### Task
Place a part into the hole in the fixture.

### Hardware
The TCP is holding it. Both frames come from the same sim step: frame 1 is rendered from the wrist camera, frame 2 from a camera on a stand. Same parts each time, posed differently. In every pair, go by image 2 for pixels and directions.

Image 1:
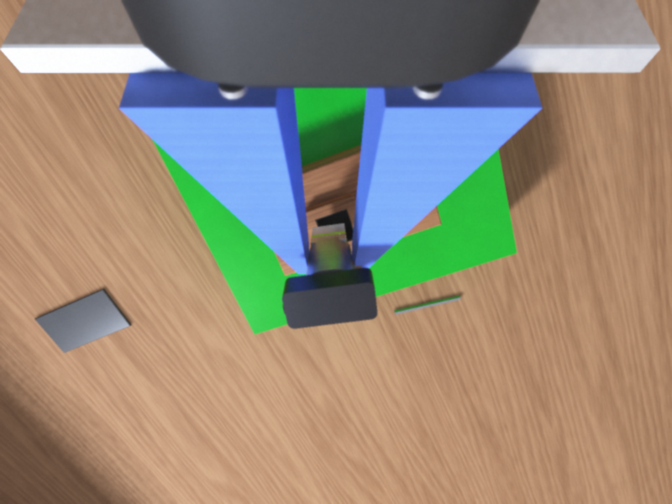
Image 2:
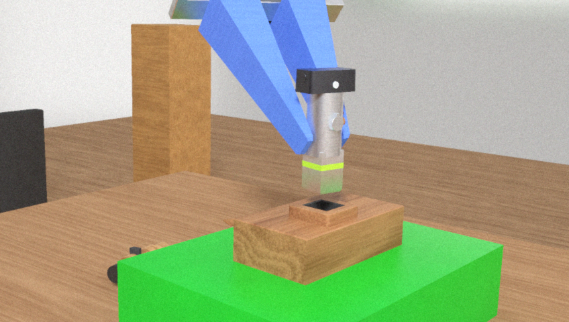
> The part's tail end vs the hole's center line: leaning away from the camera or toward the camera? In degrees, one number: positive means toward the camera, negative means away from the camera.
0
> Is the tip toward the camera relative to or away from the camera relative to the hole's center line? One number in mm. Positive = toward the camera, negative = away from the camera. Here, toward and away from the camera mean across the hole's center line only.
4
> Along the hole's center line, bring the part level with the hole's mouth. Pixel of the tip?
(321, 206)
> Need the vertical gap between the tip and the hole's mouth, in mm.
10 mm

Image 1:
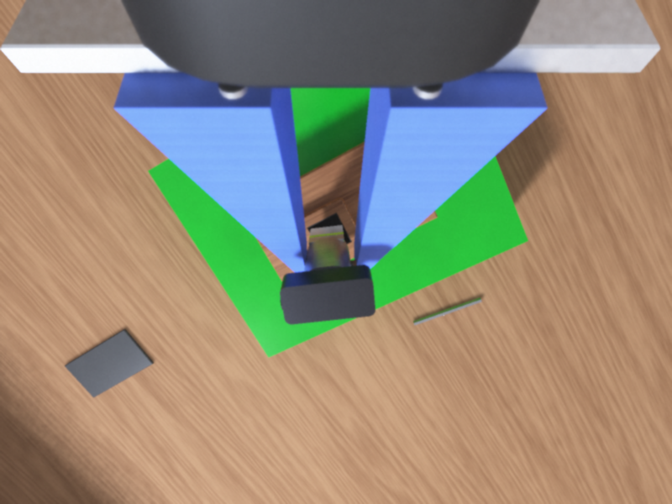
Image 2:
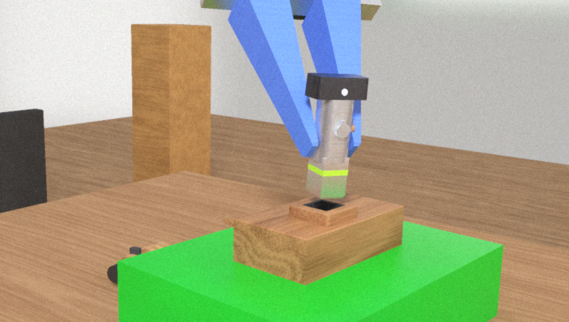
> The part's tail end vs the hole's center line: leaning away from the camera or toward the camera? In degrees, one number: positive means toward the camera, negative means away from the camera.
2
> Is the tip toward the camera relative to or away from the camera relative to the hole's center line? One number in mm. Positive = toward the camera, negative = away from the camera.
2
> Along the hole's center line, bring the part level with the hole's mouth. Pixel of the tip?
(324, 205)
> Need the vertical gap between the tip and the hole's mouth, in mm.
7 mm

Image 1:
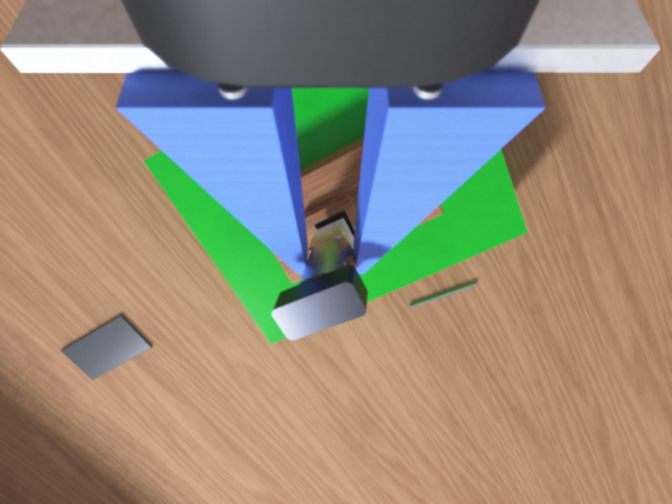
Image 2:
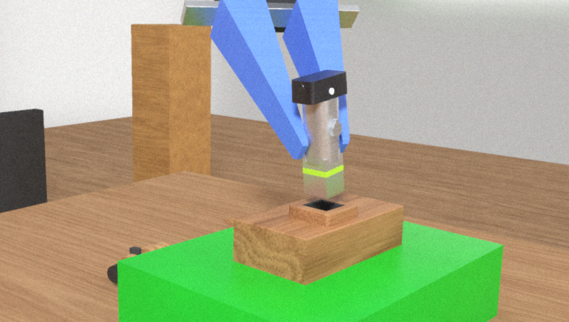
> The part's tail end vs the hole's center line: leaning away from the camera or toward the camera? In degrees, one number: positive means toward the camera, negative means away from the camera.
6
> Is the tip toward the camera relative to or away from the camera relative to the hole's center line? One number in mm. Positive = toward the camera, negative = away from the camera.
0
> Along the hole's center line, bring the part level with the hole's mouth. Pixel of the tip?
(323, 205)
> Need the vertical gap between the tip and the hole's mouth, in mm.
7 mm

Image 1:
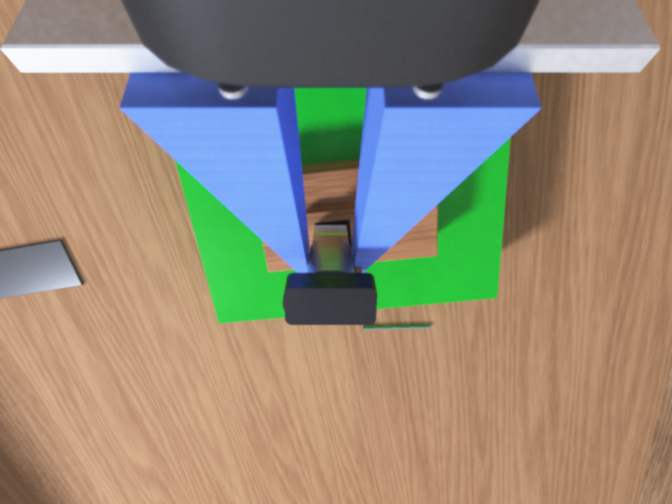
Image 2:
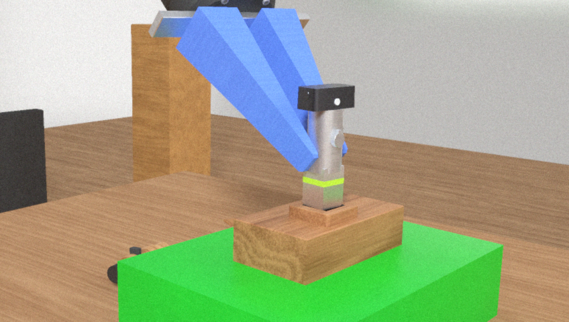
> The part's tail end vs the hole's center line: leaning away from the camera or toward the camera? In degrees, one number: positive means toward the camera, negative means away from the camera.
0
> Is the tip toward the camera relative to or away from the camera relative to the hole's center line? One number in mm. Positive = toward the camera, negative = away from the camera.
2
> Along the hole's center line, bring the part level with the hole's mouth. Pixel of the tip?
(322, 205)
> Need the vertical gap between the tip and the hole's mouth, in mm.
0 mm
